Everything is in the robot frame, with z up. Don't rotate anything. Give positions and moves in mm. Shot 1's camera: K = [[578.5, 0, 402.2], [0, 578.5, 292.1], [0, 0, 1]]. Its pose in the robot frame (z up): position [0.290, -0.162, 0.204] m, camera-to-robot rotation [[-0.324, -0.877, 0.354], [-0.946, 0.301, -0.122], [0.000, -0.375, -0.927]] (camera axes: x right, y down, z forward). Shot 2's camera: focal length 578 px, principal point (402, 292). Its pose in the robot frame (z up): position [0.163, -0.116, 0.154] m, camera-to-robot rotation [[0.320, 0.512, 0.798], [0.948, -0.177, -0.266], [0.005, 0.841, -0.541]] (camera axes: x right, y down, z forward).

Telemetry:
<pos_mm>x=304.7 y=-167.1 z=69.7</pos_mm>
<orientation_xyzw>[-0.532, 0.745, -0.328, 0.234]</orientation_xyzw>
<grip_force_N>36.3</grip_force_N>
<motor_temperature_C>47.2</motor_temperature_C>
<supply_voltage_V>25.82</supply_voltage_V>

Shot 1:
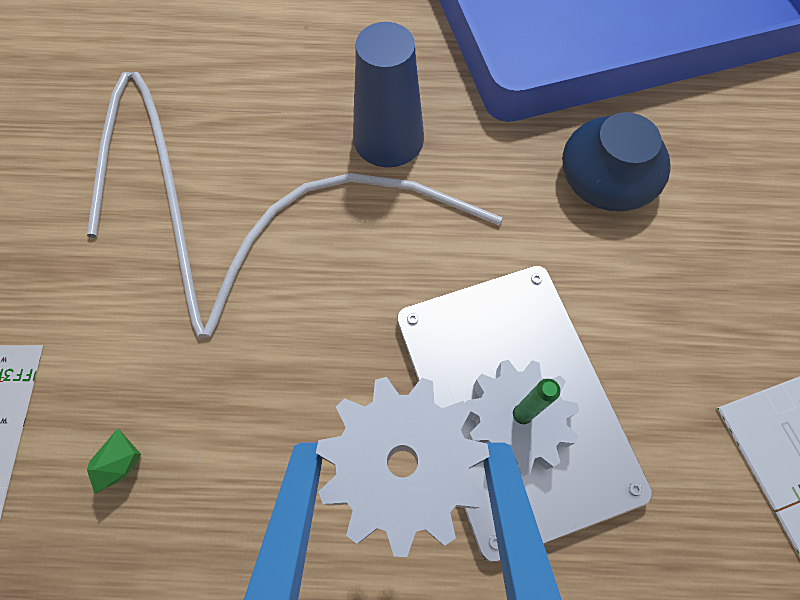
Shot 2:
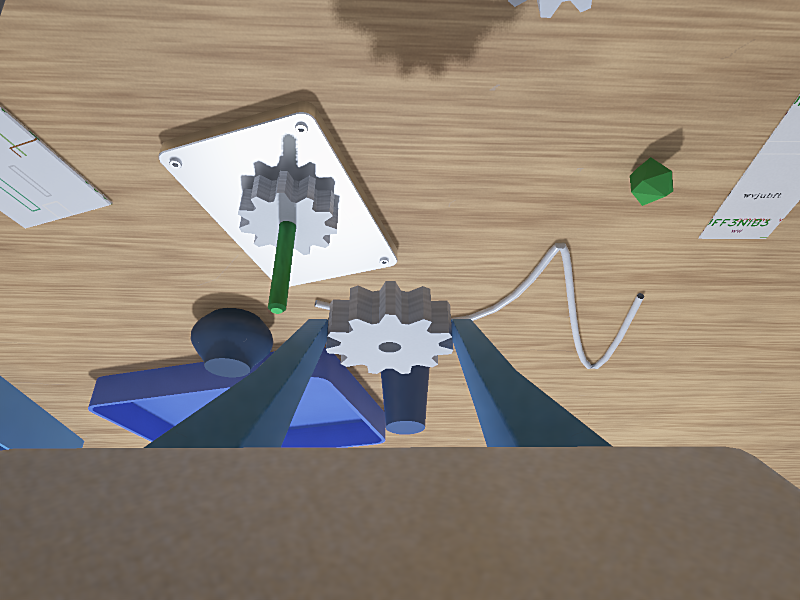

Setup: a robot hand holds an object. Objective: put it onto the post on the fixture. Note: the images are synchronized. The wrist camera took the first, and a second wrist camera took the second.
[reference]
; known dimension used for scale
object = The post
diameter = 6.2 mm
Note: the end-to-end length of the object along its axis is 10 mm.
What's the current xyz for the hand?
x=304.7 y=-167.1 z=69.7
